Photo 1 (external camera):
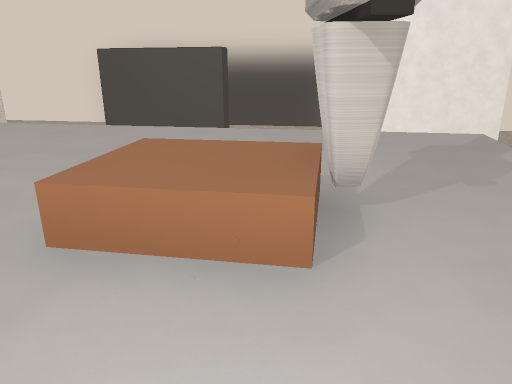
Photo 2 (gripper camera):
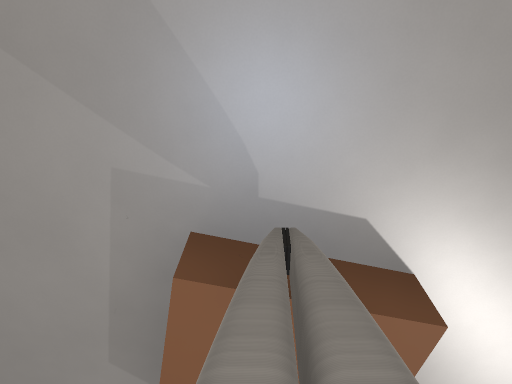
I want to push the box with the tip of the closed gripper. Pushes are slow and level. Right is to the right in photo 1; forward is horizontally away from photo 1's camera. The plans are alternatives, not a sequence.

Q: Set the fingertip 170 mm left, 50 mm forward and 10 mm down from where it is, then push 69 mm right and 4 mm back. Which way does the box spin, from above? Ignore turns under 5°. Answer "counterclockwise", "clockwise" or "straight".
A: clockwise

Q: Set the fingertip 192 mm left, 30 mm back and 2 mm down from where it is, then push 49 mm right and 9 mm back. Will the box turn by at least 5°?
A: Yes.

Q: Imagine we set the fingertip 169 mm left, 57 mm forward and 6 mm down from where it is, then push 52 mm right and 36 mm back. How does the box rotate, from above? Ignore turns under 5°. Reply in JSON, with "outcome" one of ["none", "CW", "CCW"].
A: {"outcome": "none"}

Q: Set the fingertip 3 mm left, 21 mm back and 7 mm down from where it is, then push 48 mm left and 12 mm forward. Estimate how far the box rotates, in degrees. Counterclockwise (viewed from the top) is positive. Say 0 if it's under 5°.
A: 0

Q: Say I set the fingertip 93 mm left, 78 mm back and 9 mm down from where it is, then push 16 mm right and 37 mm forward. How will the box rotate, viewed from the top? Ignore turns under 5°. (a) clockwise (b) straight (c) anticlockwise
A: c

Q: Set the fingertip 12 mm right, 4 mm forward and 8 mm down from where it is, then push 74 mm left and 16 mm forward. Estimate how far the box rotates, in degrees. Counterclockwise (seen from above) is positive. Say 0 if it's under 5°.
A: 19

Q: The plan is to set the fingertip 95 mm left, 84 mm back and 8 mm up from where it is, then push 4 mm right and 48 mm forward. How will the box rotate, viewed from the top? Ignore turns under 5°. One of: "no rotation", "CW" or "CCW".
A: no rotation
